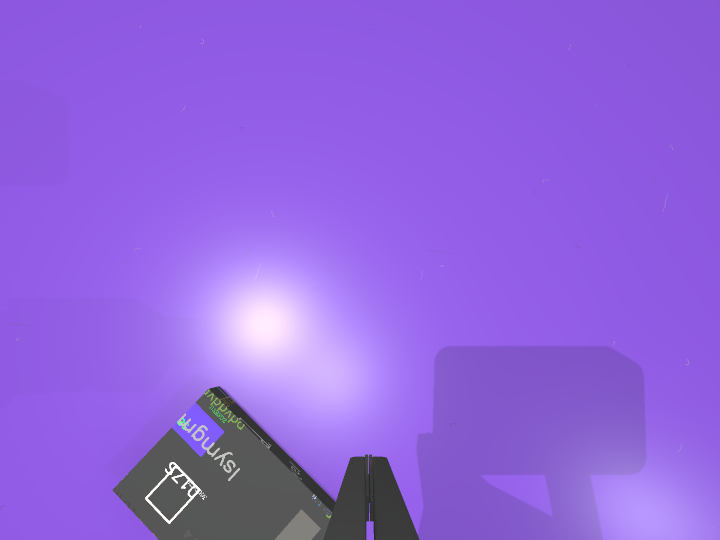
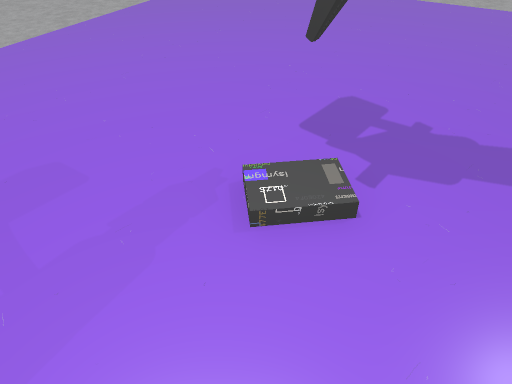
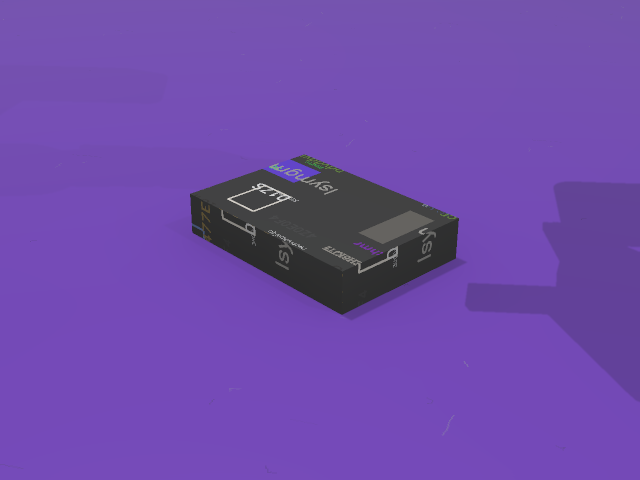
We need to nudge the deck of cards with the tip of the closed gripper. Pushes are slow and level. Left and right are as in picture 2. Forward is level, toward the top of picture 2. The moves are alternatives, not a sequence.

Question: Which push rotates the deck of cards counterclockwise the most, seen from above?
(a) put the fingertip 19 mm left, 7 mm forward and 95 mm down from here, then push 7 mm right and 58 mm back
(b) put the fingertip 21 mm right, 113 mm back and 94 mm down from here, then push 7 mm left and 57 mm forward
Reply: (b)

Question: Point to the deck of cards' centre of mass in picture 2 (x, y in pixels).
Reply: (296, 190)

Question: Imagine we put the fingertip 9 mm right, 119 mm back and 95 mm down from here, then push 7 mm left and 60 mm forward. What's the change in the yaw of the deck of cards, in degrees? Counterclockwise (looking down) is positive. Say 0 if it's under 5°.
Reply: 37

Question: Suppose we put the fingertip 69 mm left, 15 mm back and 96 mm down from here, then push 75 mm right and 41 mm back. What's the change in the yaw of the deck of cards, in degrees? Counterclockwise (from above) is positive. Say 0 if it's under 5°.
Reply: -19

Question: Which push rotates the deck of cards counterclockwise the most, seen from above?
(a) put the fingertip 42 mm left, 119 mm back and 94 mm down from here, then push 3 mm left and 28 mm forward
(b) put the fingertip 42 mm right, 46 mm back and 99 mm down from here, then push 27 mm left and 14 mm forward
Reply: (b)

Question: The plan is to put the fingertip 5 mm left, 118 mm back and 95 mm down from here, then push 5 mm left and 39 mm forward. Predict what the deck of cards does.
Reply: It slides along with almost no turn.

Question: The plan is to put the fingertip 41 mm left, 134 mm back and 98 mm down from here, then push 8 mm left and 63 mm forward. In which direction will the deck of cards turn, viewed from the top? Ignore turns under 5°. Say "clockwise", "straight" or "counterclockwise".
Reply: clockwise

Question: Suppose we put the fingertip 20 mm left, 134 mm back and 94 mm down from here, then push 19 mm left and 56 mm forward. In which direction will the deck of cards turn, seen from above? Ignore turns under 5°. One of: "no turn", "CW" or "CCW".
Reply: CW

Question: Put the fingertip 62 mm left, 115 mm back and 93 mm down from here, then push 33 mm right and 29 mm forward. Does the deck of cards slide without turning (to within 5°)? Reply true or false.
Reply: true

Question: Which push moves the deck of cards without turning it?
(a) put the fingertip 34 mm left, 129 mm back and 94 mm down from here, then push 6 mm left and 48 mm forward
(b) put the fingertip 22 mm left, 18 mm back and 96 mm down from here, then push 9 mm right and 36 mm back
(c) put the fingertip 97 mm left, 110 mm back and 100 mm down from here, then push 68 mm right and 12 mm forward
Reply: (b)
